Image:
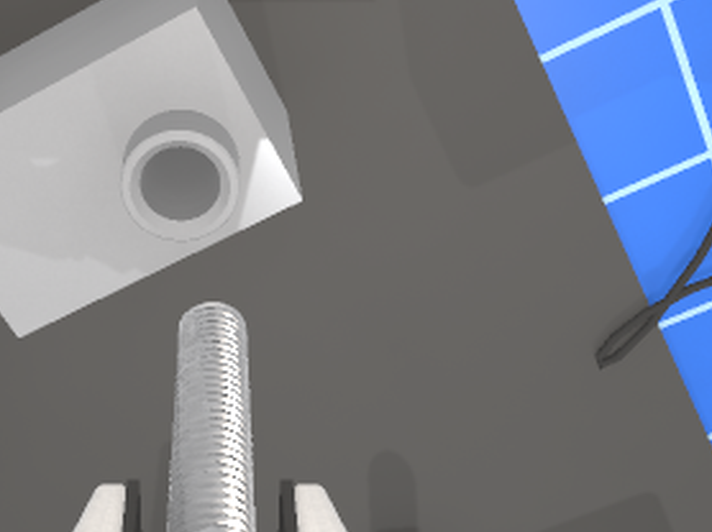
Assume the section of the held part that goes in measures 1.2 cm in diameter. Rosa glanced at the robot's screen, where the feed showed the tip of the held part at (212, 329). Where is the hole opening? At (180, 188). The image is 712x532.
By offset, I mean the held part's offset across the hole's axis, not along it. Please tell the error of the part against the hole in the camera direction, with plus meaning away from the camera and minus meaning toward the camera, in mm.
+24.6 mm

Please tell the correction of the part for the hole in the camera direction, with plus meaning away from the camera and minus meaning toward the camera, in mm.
-24.6 mm

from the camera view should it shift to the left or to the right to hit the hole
to the left

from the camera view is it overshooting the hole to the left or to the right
to the right

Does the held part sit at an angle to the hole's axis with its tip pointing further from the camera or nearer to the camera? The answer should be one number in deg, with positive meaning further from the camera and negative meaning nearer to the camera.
-2

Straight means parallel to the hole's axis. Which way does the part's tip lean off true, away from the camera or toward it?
Toward

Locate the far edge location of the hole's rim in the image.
(179, 224)

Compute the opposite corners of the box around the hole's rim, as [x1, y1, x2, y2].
[139, 150, 220, 224]

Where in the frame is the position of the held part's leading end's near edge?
(213, 300)

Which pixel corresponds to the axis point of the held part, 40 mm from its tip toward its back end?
(211, 482)

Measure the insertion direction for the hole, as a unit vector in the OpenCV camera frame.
[0.00, -0.48, 0.88]

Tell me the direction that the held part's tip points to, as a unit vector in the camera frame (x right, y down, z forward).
[0.01, -0.51, 0.86]

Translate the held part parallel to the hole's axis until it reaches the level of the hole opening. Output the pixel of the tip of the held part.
(212, 319)
